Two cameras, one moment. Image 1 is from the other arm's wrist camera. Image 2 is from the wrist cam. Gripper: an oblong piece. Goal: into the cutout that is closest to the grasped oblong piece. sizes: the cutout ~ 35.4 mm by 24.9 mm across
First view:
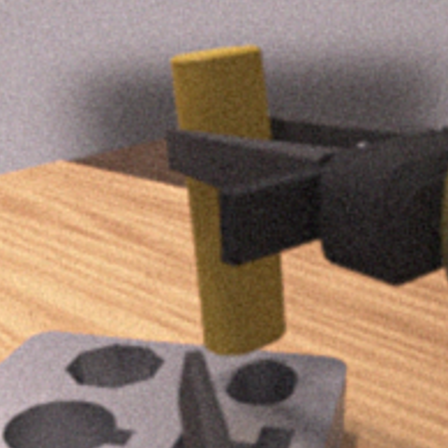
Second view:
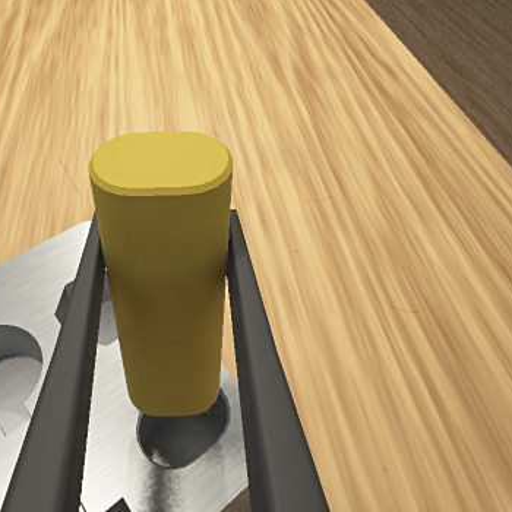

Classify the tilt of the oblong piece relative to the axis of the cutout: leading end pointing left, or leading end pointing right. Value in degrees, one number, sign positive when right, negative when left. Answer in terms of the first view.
+3
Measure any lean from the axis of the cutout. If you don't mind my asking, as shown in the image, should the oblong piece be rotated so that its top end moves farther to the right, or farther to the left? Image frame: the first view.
Its top end should move 3° farther to the right.
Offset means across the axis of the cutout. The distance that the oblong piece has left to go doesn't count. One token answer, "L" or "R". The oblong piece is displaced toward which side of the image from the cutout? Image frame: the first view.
L
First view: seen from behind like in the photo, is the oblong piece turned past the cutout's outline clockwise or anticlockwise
clockwise
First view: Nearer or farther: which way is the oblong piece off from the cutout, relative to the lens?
Farther
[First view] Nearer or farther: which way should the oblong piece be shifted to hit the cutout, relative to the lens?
Nearer
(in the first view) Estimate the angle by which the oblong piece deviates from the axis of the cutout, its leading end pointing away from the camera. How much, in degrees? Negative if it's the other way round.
-1
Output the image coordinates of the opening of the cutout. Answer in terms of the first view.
(263, 380)
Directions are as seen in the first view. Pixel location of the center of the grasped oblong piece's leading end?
(245, 339)
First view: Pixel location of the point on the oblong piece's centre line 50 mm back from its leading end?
(234, 208)
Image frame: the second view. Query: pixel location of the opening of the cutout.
(183, 419)
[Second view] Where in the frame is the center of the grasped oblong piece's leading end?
(173, 385)
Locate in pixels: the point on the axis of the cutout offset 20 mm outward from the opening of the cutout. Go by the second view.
(185, 395)
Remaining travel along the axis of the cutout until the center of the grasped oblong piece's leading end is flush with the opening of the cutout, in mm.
16.3 mm
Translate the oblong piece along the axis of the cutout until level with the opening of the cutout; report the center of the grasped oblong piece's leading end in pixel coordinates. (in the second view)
(173, 404)
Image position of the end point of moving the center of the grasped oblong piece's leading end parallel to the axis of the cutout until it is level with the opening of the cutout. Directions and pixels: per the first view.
(246, 379)
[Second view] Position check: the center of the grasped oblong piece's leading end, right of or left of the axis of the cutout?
left
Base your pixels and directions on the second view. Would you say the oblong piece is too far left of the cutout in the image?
Yes
